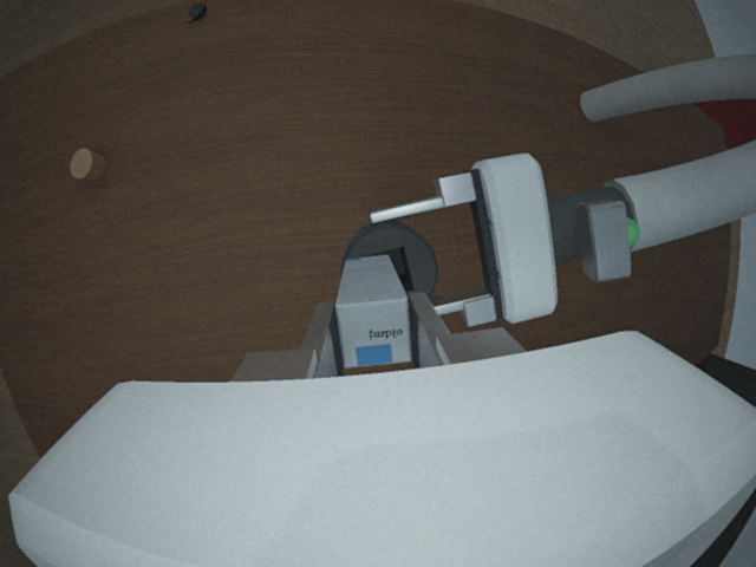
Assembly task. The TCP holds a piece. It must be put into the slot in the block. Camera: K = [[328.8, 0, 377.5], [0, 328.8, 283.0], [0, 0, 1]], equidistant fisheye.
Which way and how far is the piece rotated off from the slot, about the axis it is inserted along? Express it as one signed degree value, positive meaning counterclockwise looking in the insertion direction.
-9°

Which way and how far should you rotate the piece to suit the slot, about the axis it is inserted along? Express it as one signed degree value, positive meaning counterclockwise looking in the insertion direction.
+9°

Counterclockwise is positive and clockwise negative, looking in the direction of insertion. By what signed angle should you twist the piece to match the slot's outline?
+9°

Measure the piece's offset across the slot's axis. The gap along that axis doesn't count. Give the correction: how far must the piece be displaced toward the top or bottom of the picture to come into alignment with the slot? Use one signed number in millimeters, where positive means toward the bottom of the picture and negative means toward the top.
-1.3 mm

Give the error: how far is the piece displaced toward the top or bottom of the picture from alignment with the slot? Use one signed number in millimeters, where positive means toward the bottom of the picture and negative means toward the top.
+1.3 mm

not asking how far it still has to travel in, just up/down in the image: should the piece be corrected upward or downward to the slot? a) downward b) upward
b

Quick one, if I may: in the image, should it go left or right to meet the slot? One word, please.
right
